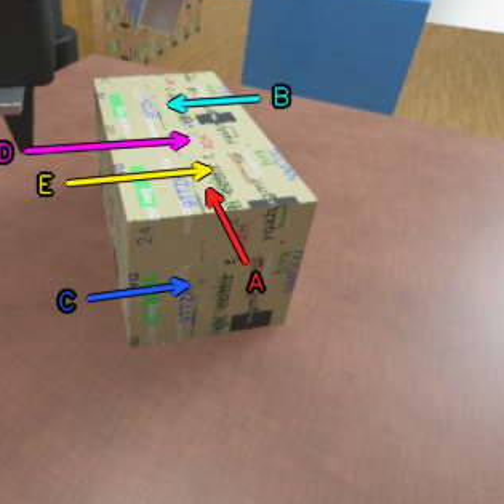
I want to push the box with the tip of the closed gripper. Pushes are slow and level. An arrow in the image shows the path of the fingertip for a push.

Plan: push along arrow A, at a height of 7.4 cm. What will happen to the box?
It slides along with almost no turn.
